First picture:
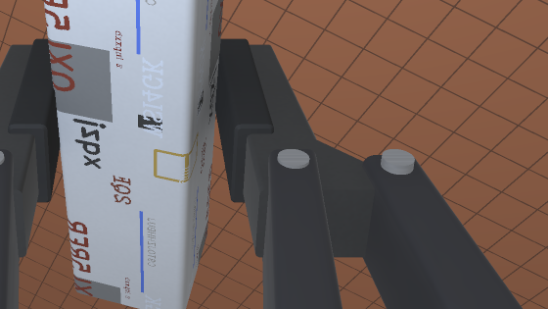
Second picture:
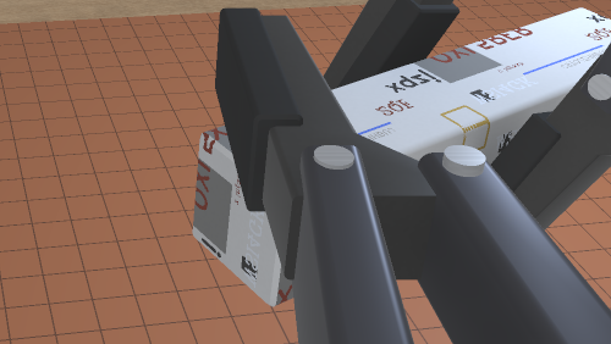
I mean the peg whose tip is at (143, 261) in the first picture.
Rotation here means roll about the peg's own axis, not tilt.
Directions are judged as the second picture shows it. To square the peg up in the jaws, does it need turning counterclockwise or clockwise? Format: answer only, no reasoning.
Clockwise

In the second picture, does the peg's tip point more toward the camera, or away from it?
Toward

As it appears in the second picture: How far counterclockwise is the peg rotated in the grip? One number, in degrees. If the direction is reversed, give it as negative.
+16.6

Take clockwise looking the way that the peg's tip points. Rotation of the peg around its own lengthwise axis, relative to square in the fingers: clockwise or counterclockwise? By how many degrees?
16.6 deg clockwise
